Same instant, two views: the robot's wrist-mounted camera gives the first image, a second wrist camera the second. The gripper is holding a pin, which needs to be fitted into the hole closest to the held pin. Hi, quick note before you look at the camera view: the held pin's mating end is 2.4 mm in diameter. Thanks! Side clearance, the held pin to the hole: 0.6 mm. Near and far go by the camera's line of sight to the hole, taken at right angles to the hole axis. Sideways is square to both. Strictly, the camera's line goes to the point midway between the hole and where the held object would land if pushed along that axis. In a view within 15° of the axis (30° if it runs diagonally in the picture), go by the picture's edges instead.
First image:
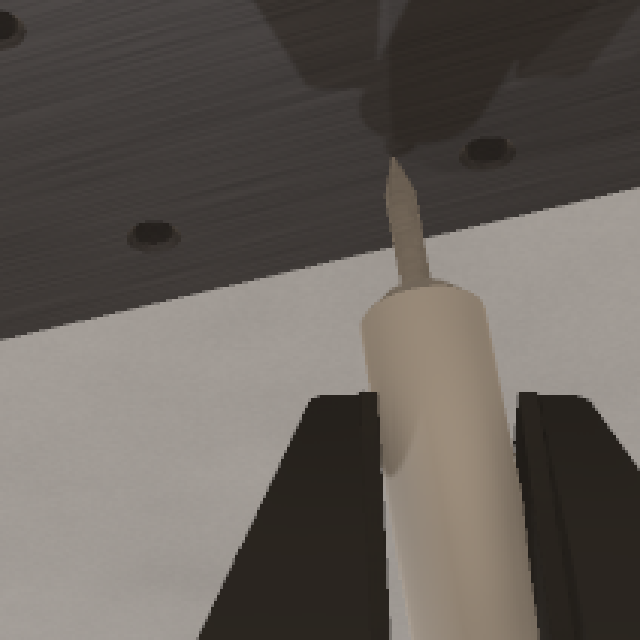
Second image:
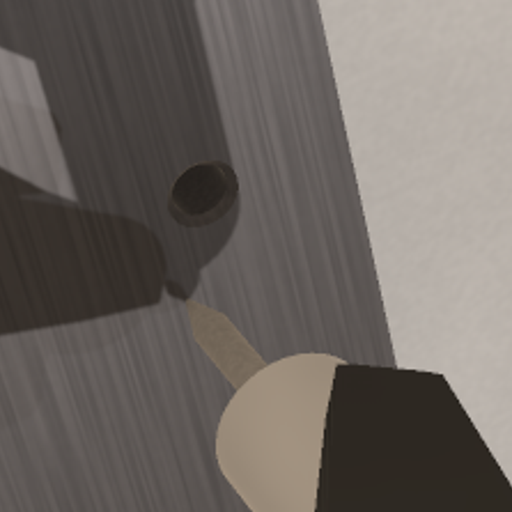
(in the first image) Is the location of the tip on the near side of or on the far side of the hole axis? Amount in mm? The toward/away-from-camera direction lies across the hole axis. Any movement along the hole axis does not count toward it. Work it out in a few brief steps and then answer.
The first image: tip at (393, 158), hole at (487, 154)
The second image: tip at (188, 301), hole at (202, 194)
Let g be the gap along the axis, d the offset away from the first image's camera, and s the offset to the right in the first image
s ≈ -7.8 mm
In the first image it looks -0.6 mm out along the axis: 0.81 g + 0.58 d + 0.02 s = -0.6
In the second image it looks -4.9 mm across the axis (right is positive): 0.86 d + 0.51 s = -4.9
Solving: g = 0.2 mm, d = -1.1 mm
Answer: 1.1 mm to the near side
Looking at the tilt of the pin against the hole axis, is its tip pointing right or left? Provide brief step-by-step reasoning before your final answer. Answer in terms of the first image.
Tip at (393, 158)
30 mm back along its center line: (451, 478)
If it were straight, that would be at (423, 479)
The difference has a component of 28.2 px right
At about 13.23 px/mm, that's 28.2 / 13.23 = 2.1 mm
Its rear end leans asin(2.1 / 30) = 4° that way, so its tip points left
Answer: left
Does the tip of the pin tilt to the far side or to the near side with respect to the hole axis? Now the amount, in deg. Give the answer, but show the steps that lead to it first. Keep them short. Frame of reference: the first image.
If it were straight, the pin would be seen about 54° from end-on
It's seen about 55° from end-on
Its rear end leans 55 - 54 = 1° to the far side, so its tip points to the near side
Answer: 1° to the near side
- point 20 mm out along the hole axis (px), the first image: (512, 360)
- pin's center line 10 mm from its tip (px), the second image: (252, 378)
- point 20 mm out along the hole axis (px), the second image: (338, 370)
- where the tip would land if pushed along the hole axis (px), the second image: (187, 300)
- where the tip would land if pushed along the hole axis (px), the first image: (393, 157)
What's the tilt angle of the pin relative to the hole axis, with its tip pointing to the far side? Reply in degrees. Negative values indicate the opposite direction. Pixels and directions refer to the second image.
3
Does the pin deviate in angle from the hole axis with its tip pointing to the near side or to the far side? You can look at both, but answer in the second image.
far side
